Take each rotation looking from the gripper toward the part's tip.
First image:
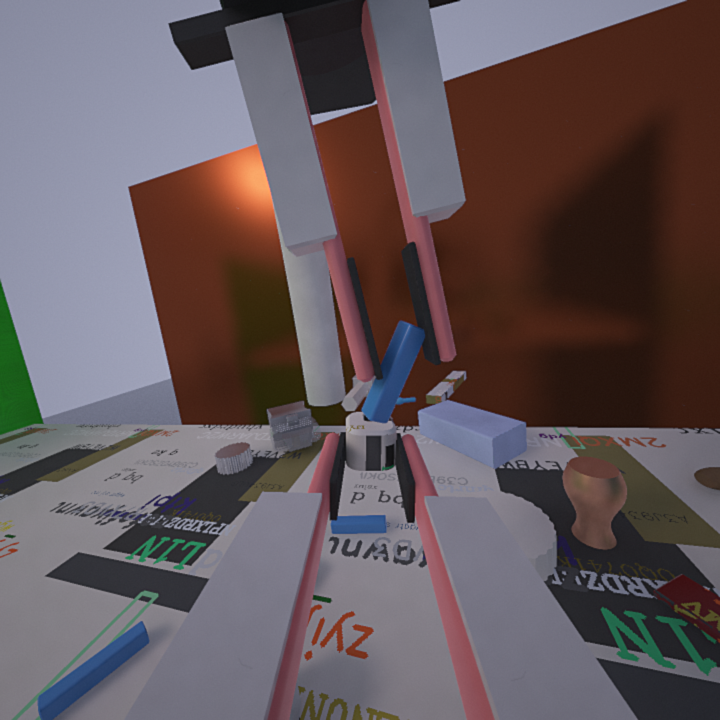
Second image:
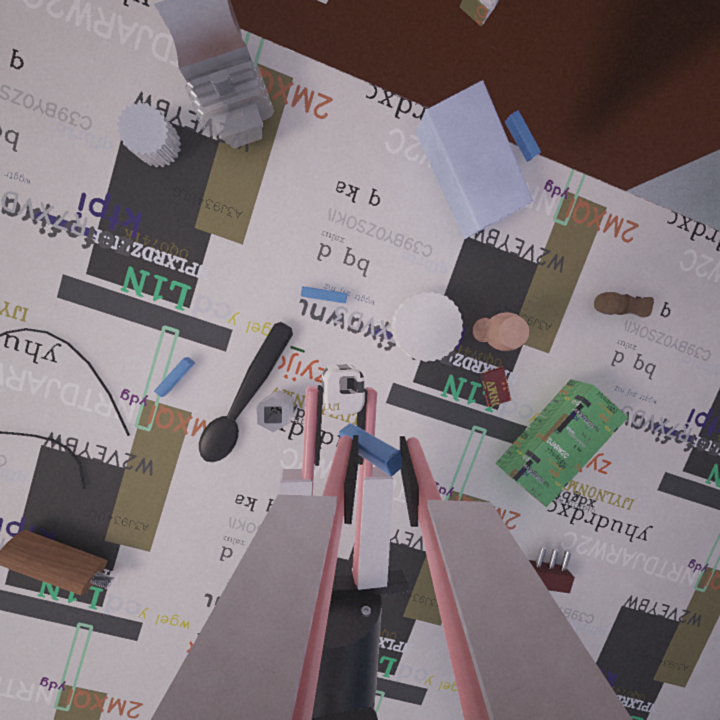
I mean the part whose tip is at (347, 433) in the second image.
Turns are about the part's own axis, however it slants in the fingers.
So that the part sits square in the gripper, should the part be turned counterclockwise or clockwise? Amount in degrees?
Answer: 23.9 degrees clockwise
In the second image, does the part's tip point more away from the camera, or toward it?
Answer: away
